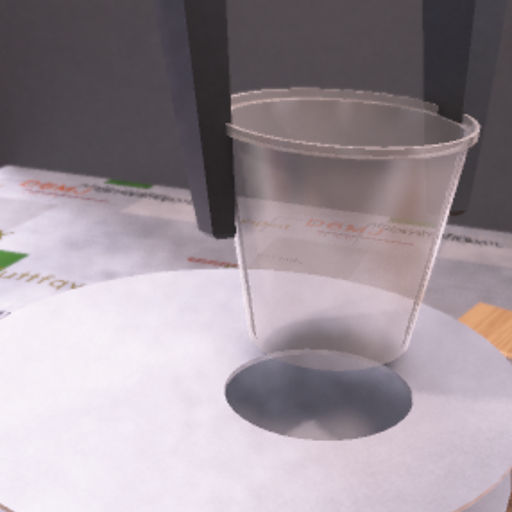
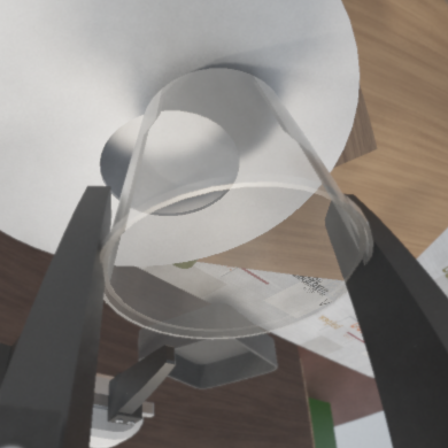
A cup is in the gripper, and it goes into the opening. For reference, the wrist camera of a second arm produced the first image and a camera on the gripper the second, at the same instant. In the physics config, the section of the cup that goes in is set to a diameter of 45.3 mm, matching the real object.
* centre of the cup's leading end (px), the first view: (329, 332)
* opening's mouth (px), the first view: (319, 390)
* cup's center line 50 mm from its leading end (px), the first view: (344, 131)
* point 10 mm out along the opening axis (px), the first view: (321, 354)
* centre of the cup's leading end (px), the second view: (214, 132)
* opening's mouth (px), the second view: (169, 169)
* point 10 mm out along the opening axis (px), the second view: (170, 189)
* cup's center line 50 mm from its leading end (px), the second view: (235, 270)
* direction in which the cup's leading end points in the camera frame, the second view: [0.01, -0.74, 0.67]
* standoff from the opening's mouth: 5.5 mm
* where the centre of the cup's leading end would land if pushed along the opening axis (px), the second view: (212, 122)
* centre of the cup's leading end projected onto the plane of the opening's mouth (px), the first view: (327, 350)

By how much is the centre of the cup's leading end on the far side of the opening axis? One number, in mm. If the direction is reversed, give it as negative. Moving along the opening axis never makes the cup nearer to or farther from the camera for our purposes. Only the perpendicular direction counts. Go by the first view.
+24.2

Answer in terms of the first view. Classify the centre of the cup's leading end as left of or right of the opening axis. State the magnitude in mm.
right, 1.7 mm

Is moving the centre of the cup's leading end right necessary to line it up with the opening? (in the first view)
no

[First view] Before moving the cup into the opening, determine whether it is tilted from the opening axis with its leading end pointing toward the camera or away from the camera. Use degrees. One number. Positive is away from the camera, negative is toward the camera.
+1

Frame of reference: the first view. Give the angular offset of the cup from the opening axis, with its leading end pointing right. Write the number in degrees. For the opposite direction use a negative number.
0

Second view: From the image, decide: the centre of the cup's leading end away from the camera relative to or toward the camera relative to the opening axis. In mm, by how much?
toward, 18.3 mm

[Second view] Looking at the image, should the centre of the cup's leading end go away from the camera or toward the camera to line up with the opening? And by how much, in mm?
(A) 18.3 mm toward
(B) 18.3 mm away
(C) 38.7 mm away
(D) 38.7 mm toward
B

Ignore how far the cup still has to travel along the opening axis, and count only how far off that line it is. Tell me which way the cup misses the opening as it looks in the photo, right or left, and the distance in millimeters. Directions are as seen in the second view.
Right, 15.9 millimeters

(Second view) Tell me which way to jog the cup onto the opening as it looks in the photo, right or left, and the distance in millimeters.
Left, 15.9 millimeters
